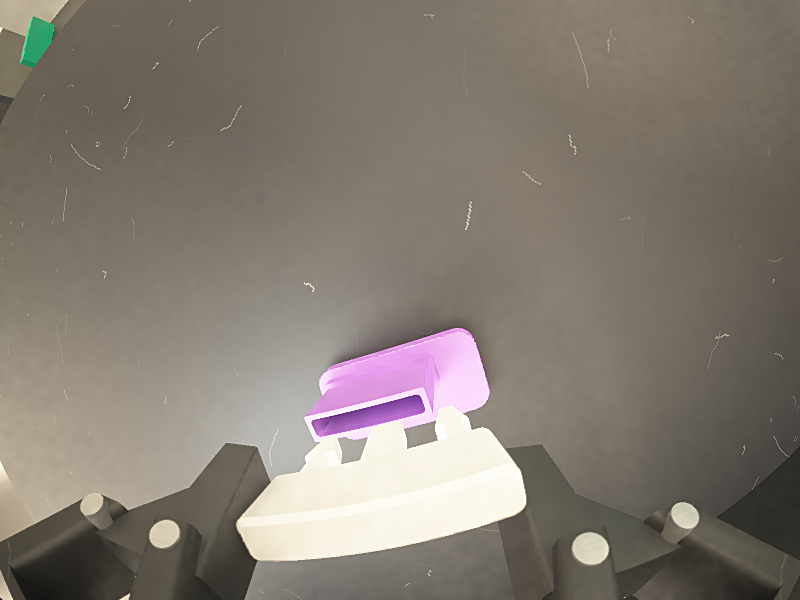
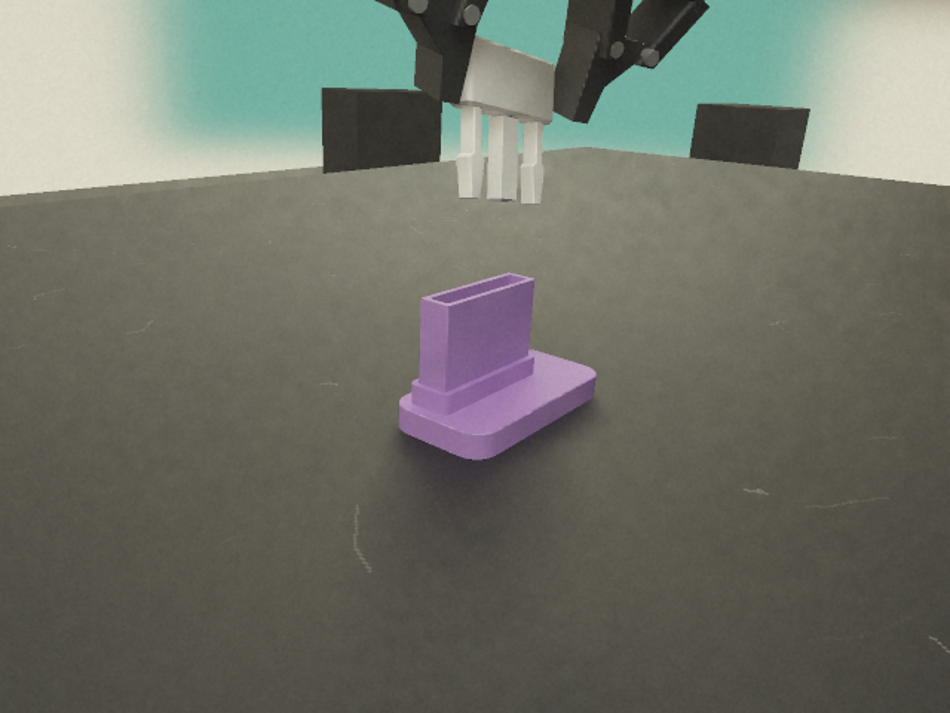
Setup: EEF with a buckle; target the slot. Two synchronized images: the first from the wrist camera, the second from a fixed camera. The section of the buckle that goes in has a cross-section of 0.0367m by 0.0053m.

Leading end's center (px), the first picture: (389, 433)
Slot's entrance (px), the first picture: (365, 417)
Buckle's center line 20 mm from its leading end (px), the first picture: (383, 466)
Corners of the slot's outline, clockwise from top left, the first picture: (309, 420), (419, 393), (426, 412), (317, 437)
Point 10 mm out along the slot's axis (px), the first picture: (358, 432)
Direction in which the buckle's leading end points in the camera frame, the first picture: [0.02, 0.06, 1.00]
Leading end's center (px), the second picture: (501, 201)
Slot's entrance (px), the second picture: (481, 288)
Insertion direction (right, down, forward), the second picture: [-0.05, 0.93, 0.36]
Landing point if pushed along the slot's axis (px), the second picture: (496, 277)
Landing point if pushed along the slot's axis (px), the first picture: (400, 396)

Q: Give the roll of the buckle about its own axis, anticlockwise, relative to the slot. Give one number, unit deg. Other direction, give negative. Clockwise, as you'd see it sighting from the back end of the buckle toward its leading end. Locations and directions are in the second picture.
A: -2.1

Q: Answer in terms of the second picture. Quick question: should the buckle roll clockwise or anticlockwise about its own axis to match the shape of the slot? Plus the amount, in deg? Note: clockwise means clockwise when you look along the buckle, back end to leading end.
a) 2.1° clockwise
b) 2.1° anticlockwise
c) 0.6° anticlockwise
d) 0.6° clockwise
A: b

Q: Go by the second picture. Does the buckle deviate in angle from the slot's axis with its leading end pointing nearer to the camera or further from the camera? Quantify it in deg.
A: 12.1° nearer

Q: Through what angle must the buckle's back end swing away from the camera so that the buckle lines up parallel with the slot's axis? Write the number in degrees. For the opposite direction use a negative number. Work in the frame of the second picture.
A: -12.1

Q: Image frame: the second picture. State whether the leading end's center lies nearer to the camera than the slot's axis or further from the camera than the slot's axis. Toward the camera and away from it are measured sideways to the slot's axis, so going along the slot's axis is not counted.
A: Further

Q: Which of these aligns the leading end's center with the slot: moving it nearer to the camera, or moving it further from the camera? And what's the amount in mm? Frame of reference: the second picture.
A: 13.1 mm nearer

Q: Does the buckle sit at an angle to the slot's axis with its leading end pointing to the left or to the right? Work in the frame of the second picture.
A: Right

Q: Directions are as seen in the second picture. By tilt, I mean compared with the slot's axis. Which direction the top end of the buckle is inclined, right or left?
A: It is inclined to the left.

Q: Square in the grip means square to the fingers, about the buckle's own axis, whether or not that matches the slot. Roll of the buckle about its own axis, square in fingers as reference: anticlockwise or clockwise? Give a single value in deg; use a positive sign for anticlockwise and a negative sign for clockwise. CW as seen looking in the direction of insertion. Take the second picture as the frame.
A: +15.2

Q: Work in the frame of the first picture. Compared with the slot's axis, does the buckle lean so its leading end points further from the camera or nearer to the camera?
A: Further
